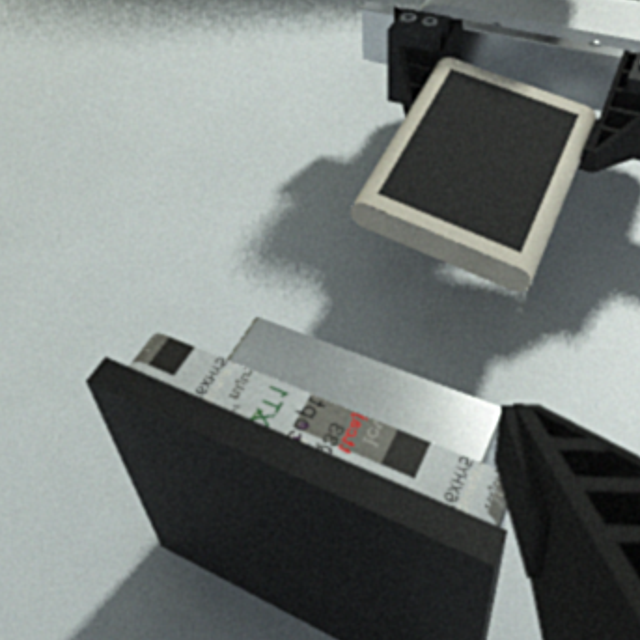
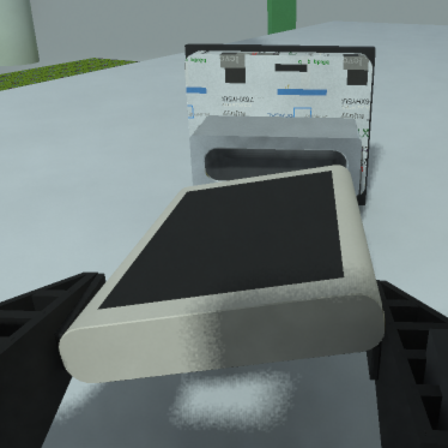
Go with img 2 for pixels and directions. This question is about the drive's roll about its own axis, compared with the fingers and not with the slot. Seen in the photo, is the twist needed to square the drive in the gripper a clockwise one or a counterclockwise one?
It's a clockwise twist.

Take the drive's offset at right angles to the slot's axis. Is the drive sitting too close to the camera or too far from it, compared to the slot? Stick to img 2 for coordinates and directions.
Too close

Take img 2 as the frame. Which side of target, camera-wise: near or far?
Near.

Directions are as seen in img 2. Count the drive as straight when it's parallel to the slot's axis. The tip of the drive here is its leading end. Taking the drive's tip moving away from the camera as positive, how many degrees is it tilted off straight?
4°

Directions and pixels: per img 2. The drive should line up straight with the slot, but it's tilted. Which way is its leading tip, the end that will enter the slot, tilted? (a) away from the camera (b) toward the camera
a

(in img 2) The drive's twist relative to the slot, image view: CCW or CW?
CCW

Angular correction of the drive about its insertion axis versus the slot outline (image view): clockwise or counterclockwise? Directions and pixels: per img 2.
clockwise
